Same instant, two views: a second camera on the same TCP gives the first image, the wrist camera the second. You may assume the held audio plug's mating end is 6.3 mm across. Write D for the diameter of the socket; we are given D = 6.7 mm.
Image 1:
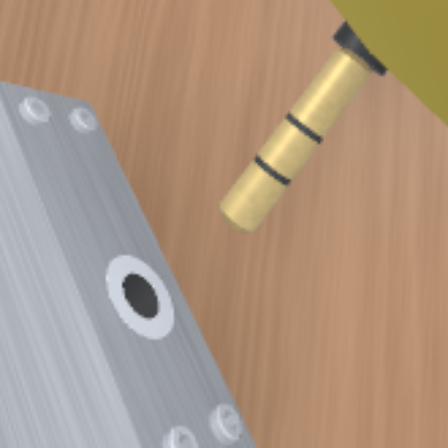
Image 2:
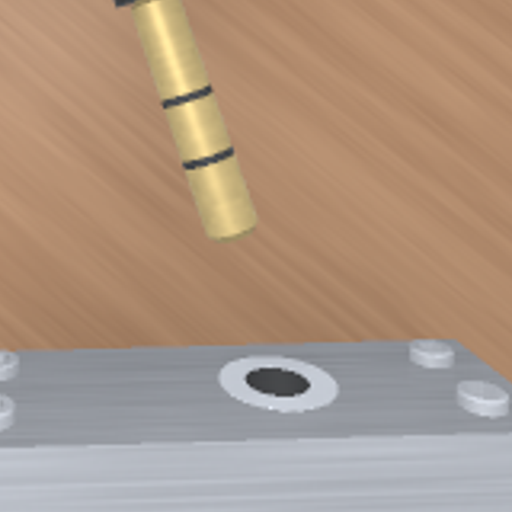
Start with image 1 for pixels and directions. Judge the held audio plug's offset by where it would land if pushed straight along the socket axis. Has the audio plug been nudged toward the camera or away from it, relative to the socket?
Away from it

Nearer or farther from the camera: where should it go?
nearer

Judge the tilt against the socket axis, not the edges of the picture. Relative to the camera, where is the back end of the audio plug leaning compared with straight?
Away from the camera

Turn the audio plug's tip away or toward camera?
away

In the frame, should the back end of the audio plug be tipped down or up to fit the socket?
down
